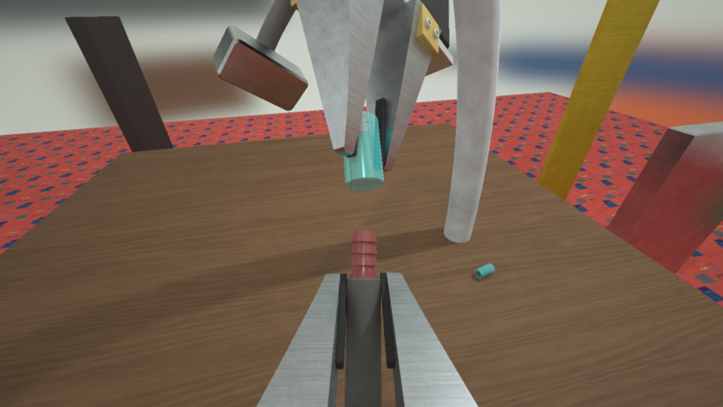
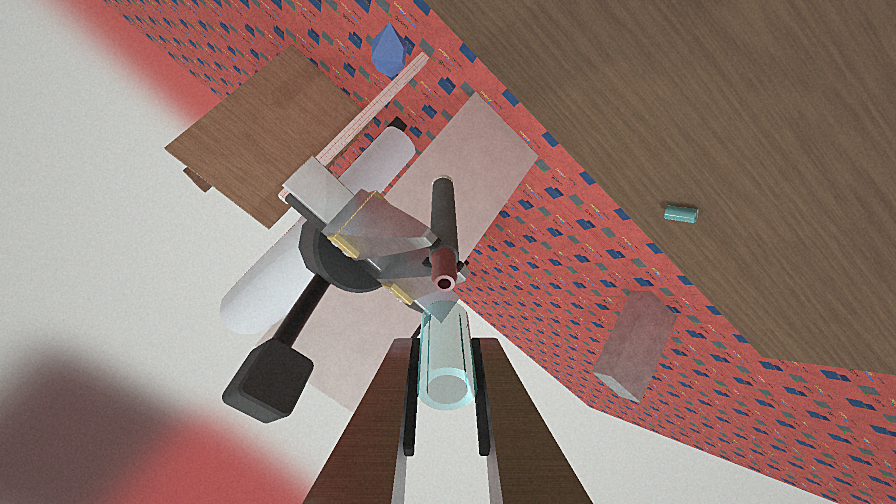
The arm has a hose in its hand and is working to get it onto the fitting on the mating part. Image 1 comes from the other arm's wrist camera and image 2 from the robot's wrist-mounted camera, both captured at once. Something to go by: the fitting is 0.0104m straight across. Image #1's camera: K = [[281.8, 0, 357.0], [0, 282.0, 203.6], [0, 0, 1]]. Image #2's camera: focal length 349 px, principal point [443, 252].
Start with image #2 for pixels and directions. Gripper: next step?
Tilt the hose's rear end 6° to the far side, pivoting on its leading end. Then slide it straight on.
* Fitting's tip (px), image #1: [364, 231]
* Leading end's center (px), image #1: [364, 185]
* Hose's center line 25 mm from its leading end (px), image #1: [360, 132]
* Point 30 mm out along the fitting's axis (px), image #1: [364, 160]
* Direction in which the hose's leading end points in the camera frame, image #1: [0.06, 0.95, -0.30]
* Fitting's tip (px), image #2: [444, 283]
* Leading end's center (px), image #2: [444, 319]
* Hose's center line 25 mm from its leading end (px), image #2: [446, 375]
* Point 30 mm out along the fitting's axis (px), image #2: [445, 343]
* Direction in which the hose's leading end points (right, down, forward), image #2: [-0.02, -0.45, 0.89]
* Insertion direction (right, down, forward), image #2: [0.00, -0.55, 0.84]
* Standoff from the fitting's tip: 19 mm
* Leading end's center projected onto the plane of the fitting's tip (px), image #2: [444, 284]
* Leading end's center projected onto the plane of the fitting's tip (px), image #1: [364, 231]
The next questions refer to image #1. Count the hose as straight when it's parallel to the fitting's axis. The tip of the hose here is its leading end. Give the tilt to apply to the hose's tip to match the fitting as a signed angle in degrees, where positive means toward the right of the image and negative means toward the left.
-4°
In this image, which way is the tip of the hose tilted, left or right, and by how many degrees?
Right, 4 degrees
